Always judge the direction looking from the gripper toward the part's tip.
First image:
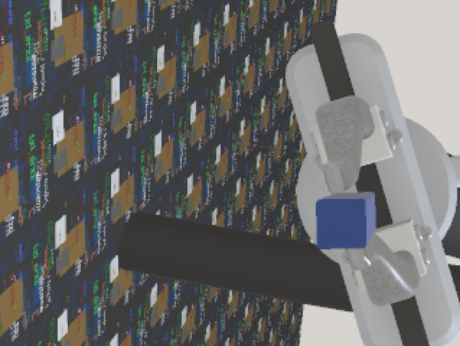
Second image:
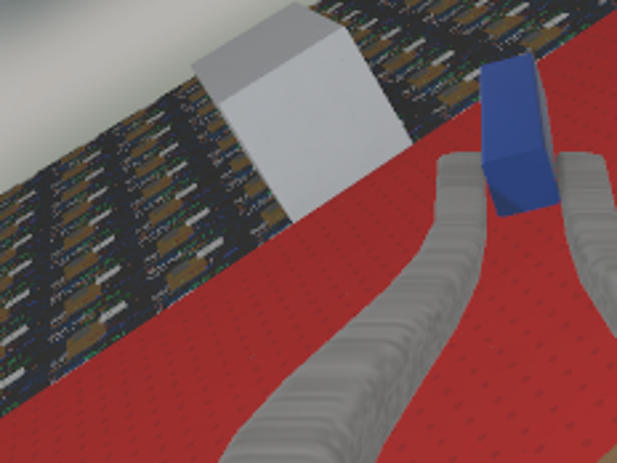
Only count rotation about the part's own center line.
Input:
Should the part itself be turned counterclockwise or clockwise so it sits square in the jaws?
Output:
Clockwise
